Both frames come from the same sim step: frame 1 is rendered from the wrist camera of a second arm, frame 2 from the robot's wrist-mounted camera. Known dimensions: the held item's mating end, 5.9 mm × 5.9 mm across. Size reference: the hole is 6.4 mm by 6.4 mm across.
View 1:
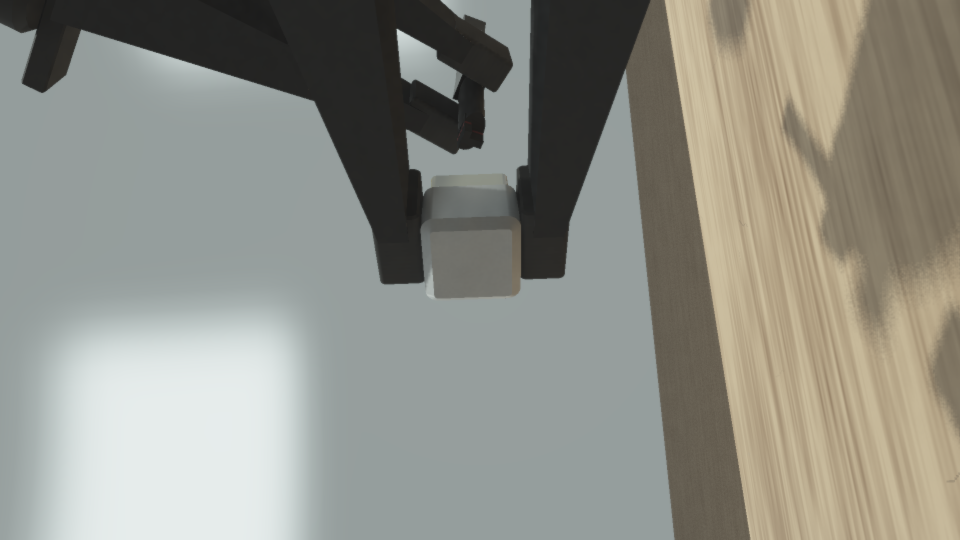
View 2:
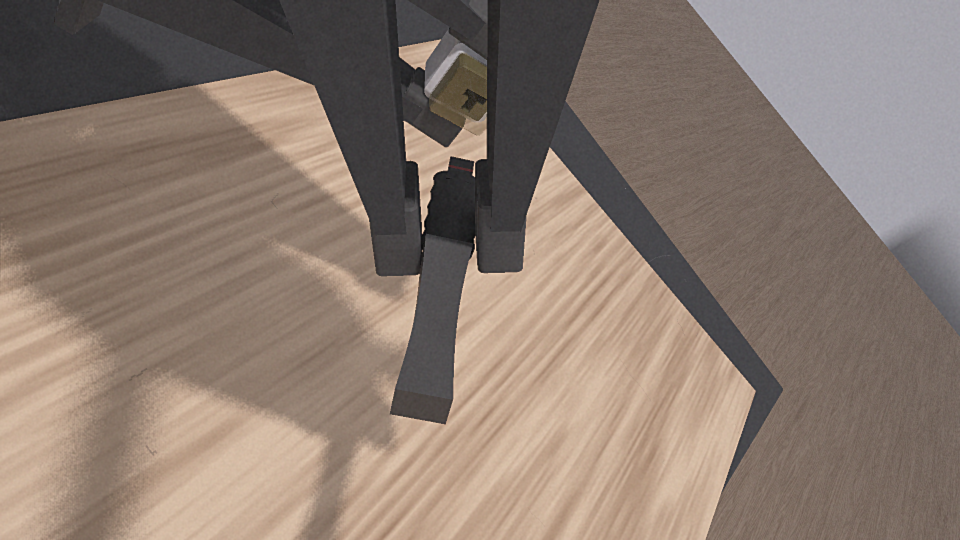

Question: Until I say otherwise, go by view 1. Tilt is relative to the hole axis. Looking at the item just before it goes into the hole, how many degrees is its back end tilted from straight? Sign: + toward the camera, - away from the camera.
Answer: +7°

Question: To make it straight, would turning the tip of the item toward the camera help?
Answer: Yes

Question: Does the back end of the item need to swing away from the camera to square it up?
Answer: Yes

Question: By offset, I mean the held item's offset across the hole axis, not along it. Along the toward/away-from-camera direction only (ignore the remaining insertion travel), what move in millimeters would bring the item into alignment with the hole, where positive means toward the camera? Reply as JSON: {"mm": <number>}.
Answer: {"mm": -3}

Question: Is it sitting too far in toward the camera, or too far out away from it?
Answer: Too far in toward the camera

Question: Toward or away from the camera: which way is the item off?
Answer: Toward the camera

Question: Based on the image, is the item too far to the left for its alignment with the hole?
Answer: No

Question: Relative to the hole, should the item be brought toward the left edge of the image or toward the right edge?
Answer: It should be brought toward the left edge.
